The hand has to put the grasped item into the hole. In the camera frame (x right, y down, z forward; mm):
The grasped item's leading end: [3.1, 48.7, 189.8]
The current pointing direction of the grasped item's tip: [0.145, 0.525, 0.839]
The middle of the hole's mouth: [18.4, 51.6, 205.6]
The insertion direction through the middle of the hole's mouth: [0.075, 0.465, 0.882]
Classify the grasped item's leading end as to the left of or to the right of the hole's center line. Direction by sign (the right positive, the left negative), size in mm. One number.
-14
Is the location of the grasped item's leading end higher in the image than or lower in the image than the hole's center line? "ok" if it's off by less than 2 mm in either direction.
lower
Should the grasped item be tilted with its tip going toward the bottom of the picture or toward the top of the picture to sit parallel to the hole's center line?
up
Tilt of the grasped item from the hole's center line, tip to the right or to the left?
right
